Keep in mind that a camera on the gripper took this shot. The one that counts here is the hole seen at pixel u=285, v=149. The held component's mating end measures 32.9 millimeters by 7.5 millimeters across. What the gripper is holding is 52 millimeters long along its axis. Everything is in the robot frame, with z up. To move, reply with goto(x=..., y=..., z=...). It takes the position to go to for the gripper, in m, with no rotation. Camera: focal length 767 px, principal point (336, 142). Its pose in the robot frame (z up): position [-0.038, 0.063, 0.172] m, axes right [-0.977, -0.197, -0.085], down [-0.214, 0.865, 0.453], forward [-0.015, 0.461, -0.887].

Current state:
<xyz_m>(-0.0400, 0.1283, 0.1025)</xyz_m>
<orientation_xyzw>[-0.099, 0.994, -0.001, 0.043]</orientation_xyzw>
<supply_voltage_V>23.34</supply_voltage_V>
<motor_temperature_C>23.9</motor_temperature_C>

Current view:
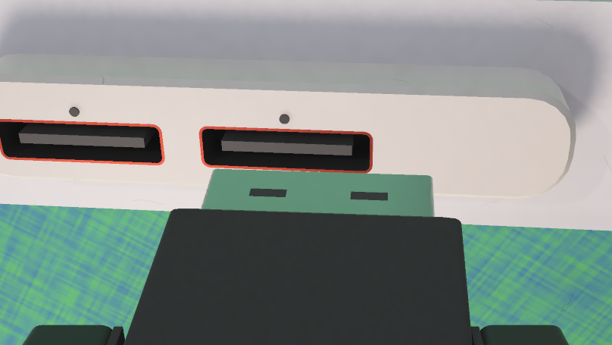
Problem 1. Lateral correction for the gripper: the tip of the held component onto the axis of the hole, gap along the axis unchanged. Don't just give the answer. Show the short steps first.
Now at (-0.0400, 0.1283, 0.1025)
Move by (0.0084, 0.0139, 0.0000)
x: -0.0400 + 0.0084 = -0.0316
y: 0.1283 + 0.0139 = 0.1422
z: 0.1025 + 0.0000 = 0.1025
Final answer: goto(x=-0.0316, y=0.1422, z=0.1025)
